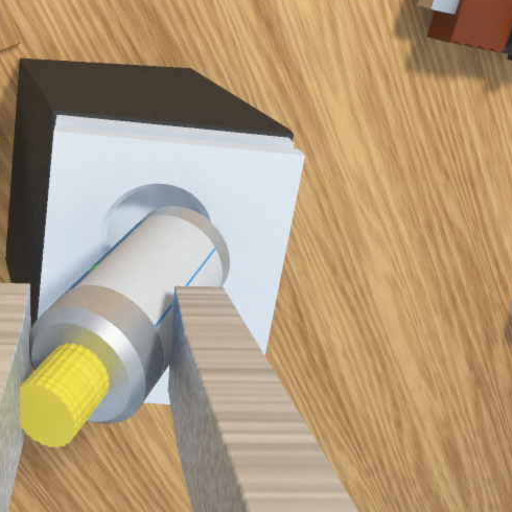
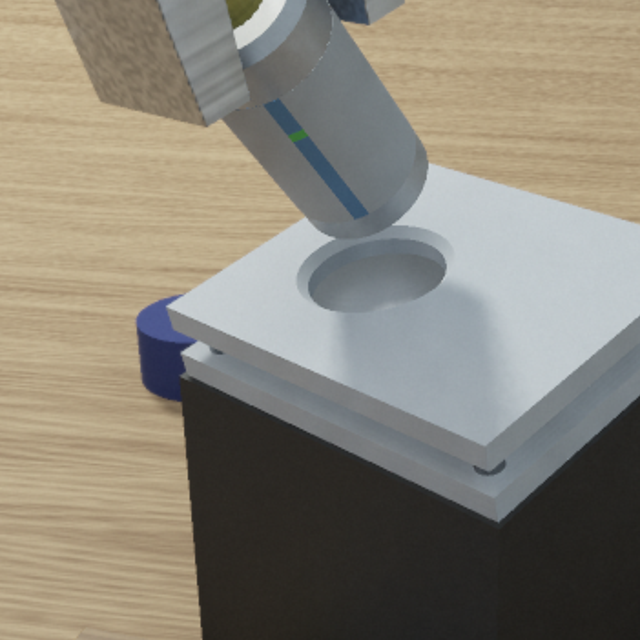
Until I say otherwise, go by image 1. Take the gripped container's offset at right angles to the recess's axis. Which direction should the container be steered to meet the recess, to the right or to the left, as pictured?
It should be steered to the left.

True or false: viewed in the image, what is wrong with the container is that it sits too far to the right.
True

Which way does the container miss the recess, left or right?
right

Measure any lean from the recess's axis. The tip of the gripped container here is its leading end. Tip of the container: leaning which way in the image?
Right

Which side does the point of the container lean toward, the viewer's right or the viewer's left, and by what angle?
The viewer's right, 28°

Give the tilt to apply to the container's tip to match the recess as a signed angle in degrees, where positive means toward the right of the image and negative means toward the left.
-28°

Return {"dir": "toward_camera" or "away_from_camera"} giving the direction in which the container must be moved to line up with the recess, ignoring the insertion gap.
{"dir": "away_from_camera"}
